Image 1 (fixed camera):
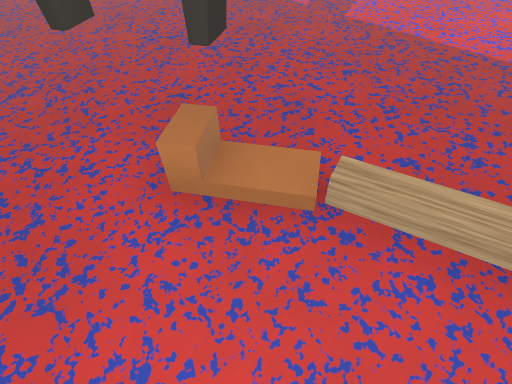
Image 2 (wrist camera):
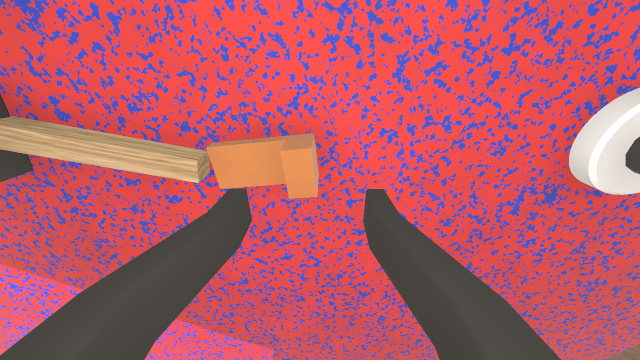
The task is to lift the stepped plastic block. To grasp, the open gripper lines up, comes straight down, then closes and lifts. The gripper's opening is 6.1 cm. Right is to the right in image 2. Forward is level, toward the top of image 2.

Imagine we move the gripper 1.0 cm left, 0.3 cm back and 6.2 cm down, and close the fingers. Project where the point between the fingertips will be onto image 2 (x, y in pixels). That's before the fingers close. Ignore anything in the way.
(299, 164)

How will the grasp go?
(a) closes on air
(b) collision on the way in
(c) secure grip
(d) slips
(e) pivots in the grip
c

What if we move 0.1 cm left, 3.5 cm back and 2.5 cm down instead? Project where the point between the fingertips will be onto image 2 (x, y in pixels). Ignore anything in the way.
(308, 229)

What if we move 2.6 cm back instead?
(307, 244)

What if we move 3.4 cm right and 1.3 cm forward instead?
(374, 186)

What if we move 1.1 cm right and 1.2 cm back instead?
(327, 225)
